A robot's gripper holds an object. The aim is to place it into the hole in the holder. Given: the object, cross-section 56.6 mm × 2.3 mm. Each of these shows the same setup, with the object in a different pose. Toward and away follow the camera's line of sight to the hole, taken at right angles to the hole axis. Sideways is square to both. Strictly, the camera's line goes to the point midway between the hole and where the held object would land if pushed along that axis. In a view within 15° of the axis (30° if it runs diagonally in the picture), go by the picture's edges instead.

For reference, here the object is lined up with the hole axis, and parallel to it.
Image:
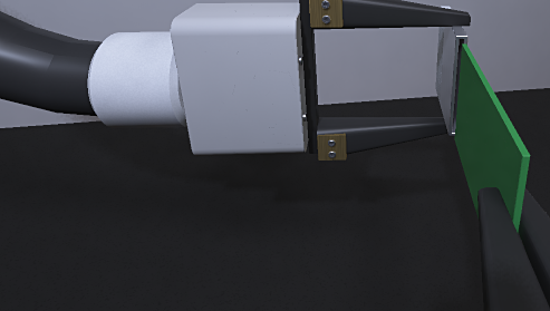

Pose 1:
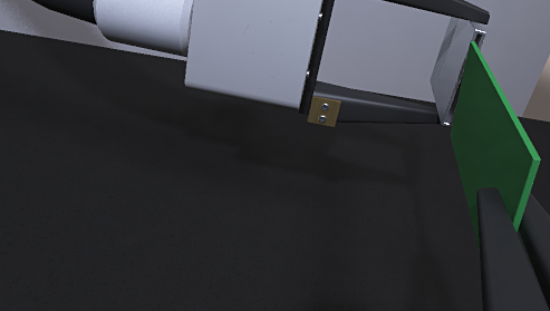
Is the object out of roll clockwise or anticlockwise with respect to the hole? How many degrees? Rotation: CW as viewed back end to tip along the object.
8° anticlockwise
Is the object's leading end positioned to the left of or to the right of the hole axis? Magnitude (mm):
2.5 mm left
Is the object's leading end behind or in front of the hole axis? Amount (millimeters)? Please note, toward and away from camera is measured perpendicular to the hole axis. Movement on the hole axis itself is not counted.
1.5 mm in front
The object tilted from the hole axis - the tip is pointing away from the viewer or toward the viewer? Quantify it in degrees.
1° toward
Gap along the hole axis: 12.3 mm

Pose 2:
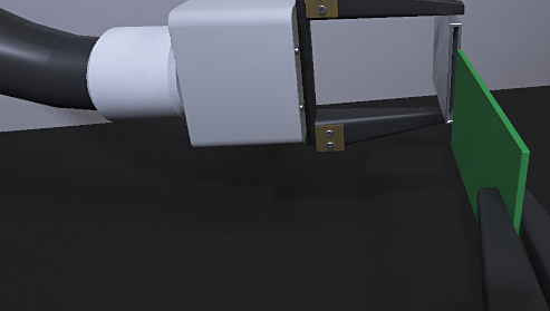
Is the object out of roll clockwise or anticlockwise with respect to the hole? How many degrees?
1° clockwise
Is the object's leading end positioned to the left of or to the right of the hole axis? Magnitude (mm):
3.5 mm left
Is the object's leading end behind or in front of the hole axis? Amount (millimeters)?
8.0 mm behind
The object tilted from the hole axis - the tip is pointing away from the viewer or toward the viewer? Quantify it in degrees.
1° away
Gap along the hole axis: 11.1 mm

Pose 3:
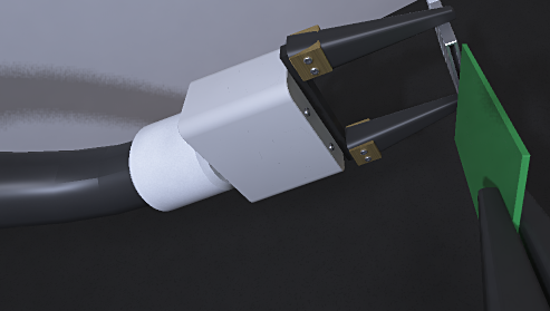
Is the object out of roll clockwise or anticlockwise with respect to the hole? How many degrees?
20° clockwise
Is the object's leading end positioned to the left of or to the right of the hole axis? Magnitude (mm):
3.1 mm left
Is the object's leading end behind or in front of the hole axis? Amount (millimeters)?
2.0 mm in front
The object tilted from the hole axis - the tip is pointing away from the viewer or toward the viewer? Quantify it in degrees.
20° away
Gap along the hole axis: 9.1 mm

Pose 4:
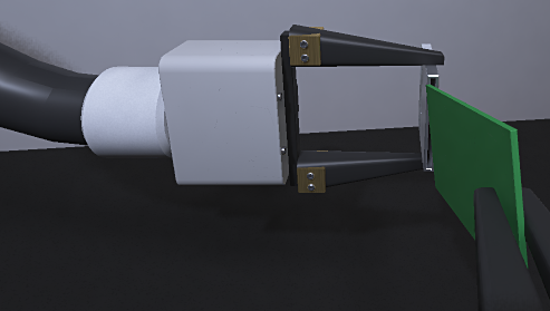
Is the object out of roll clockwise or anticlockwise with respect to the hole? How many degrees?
5° anticlockwise
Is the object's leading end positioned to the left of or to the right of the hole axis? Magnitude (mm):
0.1 mm left
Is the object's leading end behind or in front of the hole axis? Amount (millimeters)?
0.0 mm
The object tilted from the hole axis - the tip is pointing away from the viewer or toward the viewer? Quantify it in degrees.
12° away
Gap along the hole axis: 11.7 mm

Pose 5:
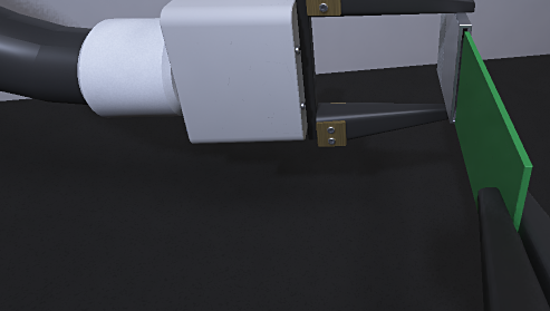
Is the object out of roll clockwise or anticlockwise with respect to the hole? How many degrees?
0°
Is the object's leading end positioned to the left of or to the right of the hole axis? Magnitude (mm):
0.0 mm
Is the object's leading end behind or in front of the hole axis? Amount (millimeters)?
0.0 mm
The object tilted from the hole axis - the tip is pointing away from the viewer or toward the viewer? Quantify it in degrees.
0°
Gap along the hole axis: 3.0 mm
